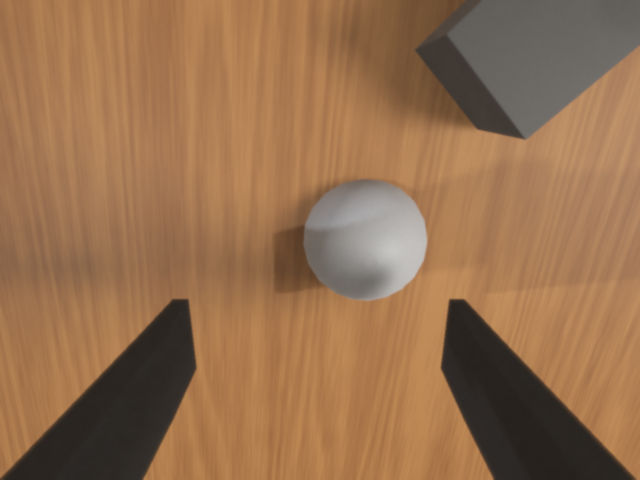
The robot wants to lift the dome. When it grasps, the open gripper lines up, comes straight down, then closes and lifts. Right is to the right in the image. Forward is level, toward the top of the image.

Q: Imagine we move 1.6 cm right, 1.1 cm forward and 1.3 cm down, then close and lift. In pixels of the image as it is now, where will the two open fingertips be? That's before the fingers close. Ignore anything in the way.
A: [258, 276] and [490, 276]

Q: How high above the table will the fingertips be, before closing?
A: 2.4 cm

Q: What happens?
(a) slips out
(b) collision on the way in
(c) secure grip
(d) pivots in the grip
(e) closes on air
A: e

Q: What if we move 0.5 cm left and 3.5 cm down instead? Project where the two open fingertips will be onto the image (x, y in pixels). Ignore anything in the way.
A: [208, 279] and [401, 279]

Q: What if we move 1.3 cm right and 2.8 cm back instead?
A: [247, 418] and [479, 418]

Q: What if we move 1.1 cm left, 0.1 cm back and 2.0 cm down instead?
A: [177, 302] and [390, 303]
